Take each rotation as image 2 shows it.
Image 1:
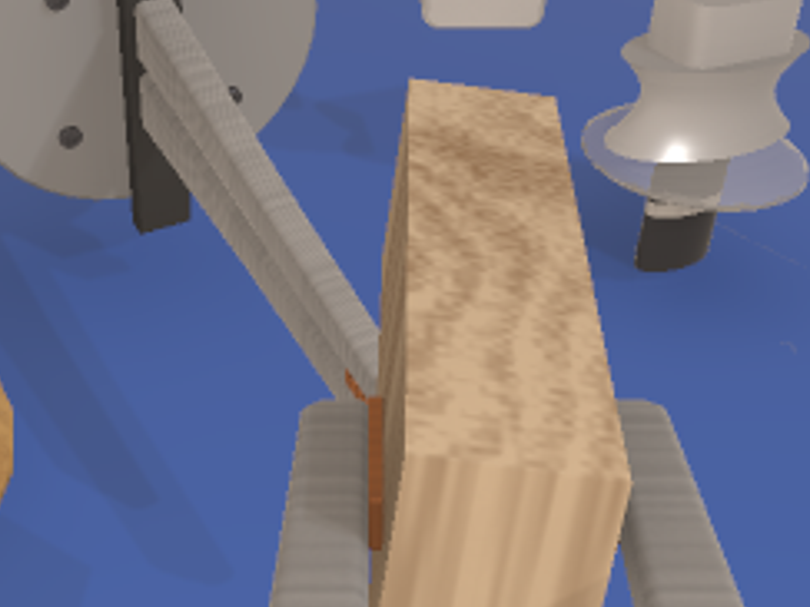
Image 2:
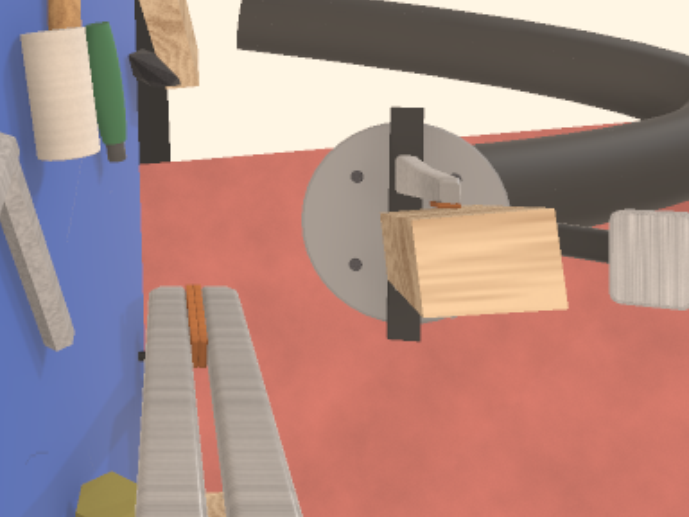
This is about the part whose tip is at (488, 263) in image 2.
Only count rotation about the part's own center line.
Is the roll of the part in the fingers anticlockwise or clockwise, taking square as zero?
Anticlockwise
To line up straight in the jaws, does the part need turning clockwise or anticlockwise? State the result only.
Clockwise
